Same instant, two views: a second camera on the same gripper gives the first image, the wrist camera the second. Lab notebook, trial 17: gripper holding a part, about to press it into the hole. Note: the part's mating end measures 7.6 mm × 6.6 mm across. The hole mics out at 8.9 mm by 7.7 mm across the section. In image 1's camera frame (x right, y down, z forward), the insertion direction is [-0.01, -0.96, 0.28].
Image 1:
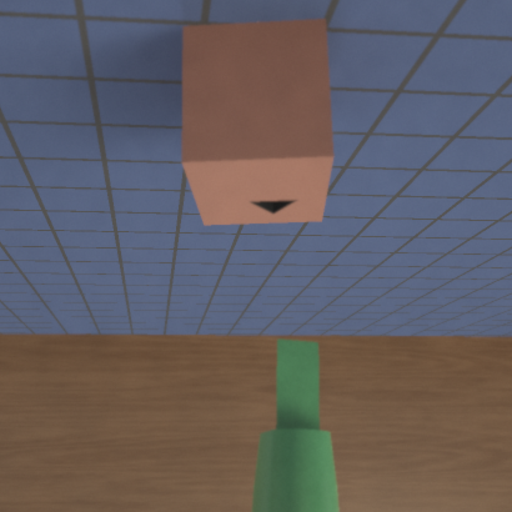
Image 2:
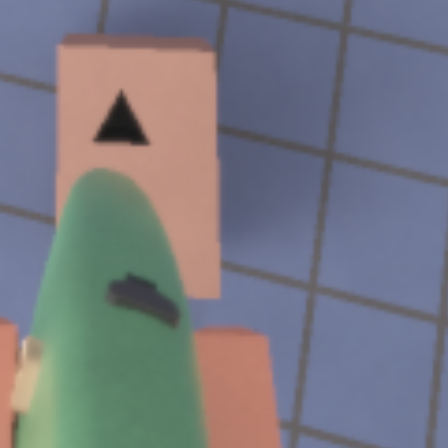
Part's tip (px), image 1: (294, 342)
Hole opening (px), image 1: (273, 205)
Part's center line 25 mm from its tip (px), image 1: (293, 491)
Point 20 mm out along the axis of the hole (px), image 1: (276, 305)
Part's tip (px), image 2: (97, 198)
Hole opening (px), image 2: (121, 125)
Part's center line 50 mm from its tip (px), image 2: (104, 355)
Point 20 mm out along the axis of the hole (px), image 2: (120, 146)
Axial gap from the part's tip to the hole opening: 28 mm
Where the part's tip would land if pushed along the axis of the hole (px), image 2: (102, 160)
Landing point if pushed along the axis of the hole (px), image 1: (288, 195)
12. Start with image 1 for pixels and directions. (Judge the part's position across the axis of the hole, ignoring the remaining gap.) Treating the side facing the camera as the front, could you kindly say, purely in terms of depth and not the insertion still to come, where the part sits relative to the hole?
In front of it
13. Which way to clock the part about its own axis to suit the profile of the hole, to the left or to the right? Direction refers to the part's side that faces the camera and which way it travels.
Left
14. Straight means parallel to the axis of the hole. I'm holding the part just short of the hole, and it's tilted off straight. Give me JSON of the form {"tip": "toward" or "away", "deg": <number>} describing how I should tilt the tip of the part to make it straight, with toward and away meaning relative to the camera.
{"tip": "toward", "deg": 4}
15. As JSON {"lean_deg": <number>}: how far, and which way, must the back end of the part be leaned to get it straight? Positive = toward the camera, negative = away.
{"lean_deg": -4}
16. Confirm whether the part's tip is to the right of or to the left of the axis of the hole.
Right
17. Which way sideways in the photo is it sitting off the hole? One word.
right
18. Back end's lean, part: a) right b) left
b
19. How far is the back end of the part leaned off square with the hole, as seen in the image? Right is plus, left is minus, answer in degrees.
-2°
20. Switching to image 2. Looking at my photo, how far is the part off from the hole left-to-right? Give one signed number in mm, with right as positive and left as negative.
-3 mm
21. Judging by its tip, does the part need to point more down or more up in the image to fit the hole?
down
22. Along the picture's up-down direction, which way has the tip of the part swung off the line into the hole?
Upward
